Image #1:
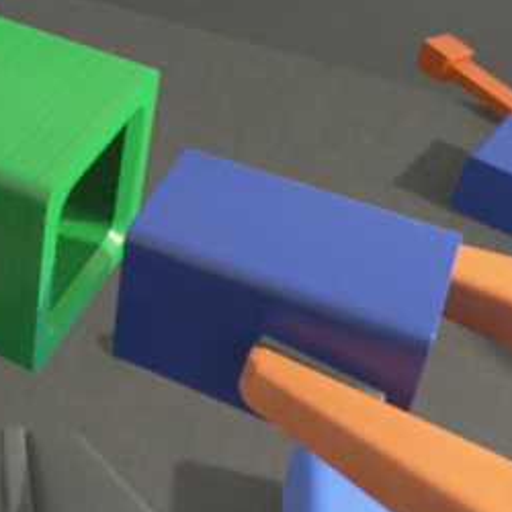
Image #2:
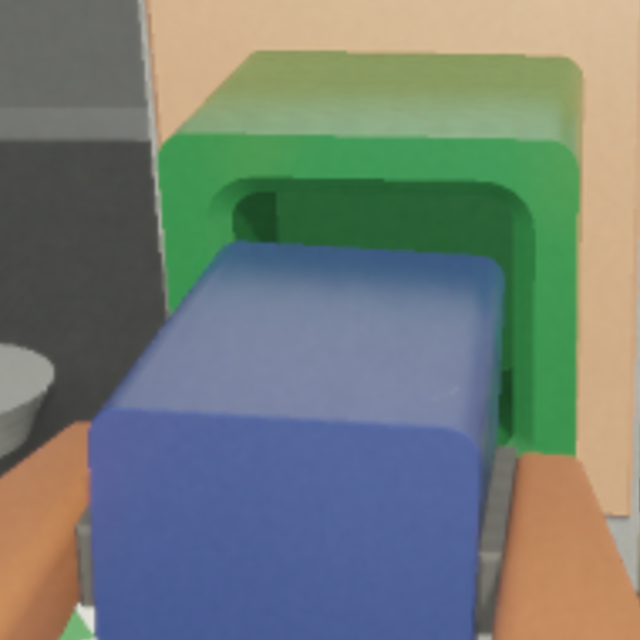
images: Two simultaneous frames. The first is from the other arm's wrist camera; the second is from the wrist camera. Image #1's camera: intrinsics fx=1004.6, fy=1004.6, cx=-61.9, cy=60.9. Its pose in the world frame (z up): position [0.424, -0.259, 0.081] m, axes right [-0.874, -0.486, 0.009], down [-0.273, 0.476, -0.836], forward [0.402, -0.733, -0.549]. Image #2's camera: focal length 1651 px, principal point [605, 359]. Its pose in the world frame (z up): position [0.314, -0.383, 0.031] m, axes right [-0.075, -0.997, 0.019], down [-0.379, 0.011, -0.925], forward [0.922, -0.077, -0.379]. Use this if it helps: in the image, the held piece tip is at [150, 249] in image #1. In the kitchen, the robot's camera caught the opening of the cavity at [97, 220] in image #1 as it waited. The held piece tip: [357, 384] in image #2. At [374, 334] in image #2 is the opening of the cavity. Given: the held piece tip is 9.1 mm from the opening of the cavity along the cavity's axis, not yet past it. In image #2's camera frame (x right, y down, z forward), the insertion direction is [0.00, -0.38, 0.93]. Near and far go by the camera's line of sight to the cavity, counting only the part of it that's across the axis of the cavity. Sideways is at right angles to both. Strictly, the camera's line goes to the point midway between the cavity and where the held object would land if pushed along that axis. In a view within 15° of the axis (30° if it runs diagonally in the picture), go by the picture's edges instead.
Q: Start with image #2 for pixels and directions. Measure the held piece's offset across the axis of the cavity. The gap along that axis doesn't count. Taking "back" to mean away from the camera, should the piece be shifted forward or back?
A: forward
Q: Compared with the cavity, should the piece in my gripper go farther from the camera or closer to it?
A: It should go closer to the camera.
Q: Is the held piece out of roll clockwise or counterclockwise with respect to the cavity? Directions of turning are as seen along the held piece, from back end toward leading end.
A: Clockwise
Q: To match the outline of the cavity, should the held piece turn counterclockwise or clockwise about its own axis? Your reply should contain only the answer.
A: Counterclockwise
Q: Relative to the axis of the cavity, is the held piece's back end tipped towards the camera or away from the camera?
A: Towards
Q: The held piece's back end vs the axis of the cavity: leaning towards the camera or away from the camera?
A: Towards
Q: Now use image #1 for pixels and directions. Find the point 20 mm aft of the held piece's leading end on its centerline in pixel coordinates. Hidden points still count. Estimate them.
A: [282, 298]
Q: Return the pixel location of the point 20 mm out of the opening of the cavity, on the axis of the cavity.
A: [221, 271]
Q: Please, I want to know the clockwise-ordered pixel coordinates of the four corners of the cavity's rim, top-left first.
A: [141, 112], [123, 233], [52, 330], [65, 203]
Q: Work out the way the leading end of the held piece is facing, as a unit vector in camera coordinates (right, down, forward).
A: [-0.84, -0.26, 0.47]
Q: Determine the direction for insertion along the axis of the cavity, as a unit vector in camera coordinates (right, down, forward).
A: [-0.83, -0.31, 0.46]
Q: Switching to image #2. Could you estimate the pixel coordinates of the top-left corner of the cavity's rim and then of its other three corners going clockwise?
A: [225, 197], [512, 203], [513, 461], [244, 456]
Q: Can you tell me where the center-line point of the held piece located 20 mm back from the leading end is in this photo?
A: [325, 475]
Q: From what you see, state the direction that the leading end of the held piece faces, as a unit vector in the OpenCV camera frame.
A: [-0.02, -0.34, 0.94]
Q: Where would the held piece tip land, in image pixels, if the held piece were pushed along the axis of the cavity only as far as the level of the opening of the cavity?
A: [371, 345]
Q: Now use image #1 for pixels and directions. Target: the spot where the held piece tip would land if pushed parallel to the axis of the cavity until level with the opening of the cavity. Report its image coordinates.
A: [95, 226]
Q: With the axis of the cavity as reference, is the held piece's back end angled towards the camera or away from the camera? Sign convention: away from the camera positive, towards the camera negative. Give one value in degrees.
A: -1
